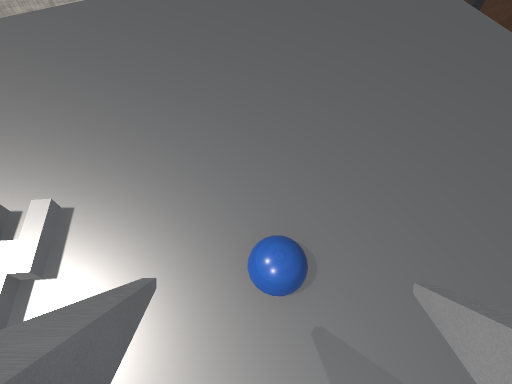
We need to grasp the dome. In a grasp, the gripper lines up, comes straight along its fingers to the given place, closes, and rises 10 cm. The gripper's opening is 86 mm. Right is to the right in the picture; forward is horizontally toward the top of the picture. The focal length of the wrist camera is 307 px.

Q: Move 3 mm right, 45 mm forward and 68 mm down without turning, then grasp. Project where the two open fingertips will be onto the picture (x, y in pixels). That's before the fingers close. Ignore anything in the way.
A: (204, 236) and (347, 239)

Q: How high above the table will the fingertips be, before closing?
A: 10 mm

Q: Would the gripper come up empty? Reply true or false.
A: true
